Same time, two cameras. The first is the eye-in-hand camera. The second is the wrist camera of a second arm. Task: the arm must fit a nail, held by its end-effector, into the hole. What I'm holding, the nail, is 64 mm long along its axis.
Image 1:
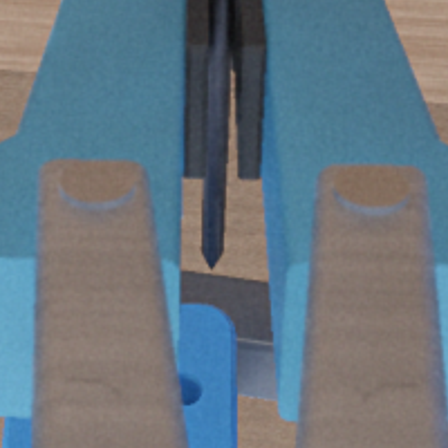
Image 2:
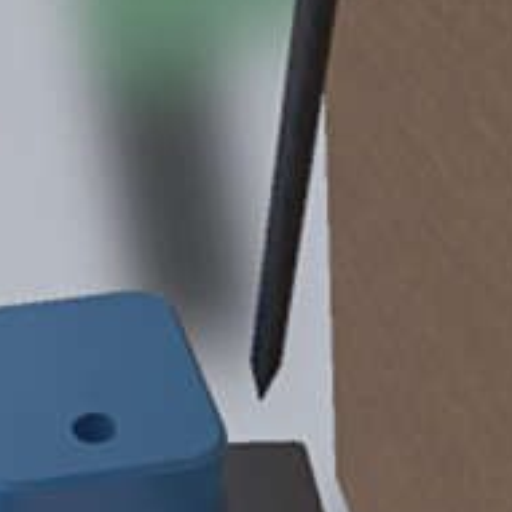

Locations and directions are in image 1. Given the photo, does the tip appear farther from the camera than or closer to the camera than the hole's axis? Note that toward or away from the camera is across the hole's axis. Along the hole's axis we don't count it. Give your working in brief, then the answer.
Image 1: tip at [211, 268], hole at [185, 389]
Image 2: tip at [260, 399], hole at [94, 427]
Let g be the gap along the axis, d the offset away from image 1's camera, and s the offset to the right in image 1
s ≈ 2.6 mm
In image 1 it looks 13.6 mm out along the axis: 0.44 g + 0.9 d - 0.02 s = 13.6
In image 2 it looks 2.2 mm out along the axis: 0.73 g + 0.11 d - 0.67 s = 2.2
Solving: g = 3.4 mm, d = 13.5 mm
So: Farther
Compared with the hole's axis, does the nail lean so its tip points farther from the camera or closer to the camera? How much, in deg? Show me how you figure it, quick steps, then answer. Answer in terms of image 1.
If it were straight, the nail would be seen about 31° from end-on
It's seen about 31° from end-on
Its tail end leans 31 - 31 = 0°
So: 0°
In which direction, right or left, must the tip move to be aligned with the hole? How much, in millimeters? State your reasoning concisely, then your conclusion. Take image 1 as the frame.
Tip at [211, 268], hole at [185, 389]
Gap along the axis ≈ 3.3 mm
Pushed straight in, it lands at [210, 283]
Its miss has a component of 22.1 px right
Scale that way ≈ 8.67 px/mm
Offset = 22.1 / 8.67 = 2.5 mm
So: 2.5 mm left
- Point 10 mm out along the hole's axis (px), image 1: [185, 345]
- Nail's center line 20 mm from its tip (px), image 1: [215, 168]
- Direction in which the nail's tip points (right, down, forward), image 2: [0.02, 0.72, 0.70]
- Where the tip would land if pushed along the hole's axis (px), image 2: [256, 428]
